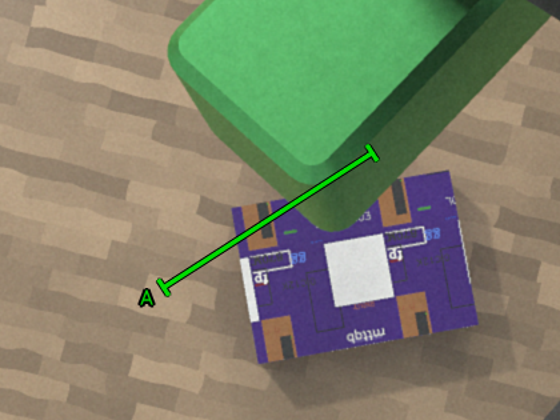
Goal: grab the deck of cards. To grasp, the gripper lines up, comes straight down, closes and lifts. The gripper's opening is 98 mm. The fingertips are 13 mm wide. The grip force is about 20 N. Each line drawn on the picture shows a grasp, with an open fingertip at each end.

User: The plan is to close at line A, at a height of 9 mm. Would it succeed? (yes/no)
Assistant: no
